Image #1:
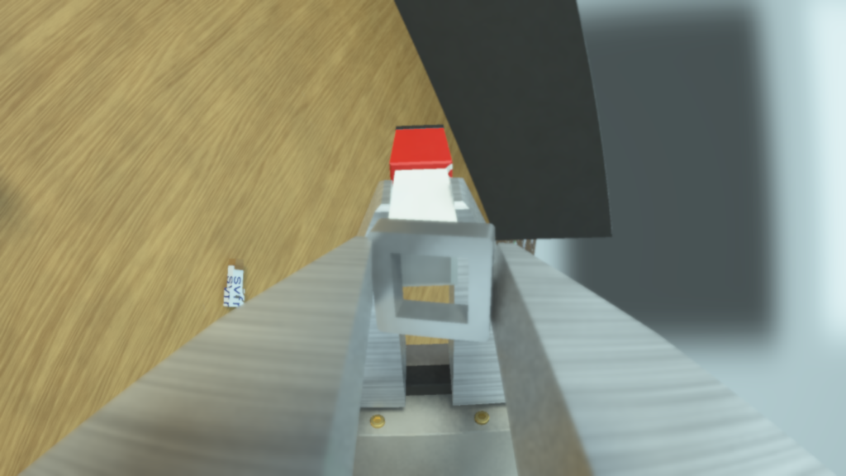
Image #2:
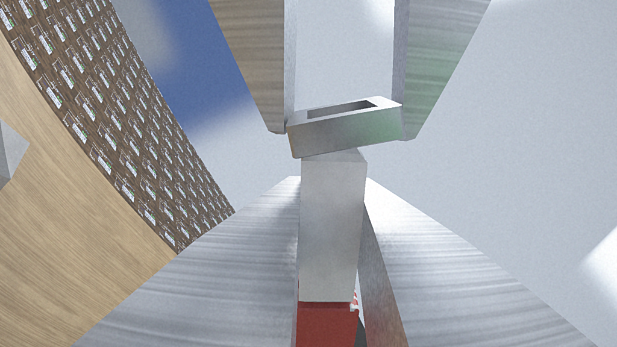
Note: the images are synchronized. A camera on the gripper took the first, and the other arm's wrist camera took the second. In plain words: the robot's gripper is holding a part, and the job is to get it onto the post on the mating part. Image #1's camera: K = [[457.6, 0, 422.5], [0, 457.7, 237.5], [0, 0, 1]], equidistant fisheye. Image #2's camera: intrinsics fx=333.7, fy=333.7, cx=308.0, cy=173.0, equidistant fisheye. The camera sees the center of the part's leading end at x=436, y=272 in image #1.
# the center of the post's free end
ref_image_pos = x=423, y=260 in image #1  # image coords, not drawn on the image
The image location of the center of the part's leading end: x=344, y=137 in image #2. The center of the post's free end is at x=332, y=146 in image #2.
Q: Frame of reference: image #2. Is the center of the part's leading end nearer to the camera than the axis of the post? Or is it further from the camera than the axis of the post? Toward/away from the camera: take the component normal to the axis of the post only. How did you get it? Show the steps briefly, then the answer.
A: Image #2: leading end at x=344, y=137, post at x=332, y=146
Image #1: leading end at x=436, y=272, post at x=423, y=260
Let g be the gap along the axis, d the offset away from image #2's camera, and s the offset to the right in image #2
s ≈ 2.8 mm
In image #2 it looks 2.5 mm out along the axis: 0.97 g + 0.23 d = 2.5
In image #1 it looks 2.6 mm out along the axis: 0.48 g - 0.87 d + 0.08 s = 2.6
Solving: g = 2.9 mm, d = -1.2 mm
So: Nearer
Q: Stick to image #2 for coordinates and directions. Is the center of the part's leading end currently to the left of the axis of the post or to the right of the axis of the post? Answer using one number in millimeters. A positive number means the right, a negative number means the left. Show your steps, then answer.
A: Leading end at x=344, y=137, post at x=332, y=146
Gap along the axis ≈ 2.8 mm
Pushed straight on, it lands at x=344, y=148
Its miss has a component of 11.4 px to the right
Scale that way ≈ 4.1 px/mm
Offset = 11.4 / 4.1 = 2.8 mm
So: 2.8
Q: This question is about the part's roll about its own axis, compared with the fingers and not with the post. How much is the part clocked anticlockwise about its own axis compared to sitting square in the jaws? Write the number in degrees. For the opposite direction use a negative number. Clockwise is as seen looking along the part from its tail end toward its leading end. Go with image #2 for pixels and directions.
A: 6
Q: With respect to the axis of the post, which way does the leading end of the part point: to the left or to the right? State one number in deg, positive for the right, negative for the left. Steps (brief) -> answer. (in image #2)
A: Leading end at x=344, y=137
10 mm back along its center line: x=337, y=96
If it were straight, that would be at x=346, y=95
The difference has a component of 9.4 px to the left
At about 4.28 px/mm, that's 9.4 / 4.28 = 2.2 mm
Its tail end leans asin(2.2 / 10) = 13° that way, so its leading end points to the right
So: 13
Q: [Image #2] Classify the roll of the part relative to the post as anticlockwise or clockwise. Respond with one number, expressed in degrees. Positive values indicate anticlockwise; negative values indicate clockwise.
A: 0
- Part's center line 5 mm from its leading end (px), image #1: x=432, y=284
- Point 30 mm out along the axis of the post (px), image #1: x=426, y=349
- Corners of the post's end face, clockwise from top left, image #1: x=394, y=236, x=450, y=234, x=451, y=282, x=398, y=284
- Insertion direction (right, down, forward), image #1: [-0.01, -0.44, 0.90]
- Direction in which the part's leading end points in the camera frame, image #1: [0.21, -0.43, 0.88]
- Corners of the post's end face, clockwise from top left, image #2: x=308, y=140, x=353, y=142, x=360, y=153, x=308, y=152
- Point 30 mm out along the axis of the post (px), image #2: x=337, y=23
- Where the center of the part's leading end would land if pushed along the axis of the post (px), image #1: x=436, y=265
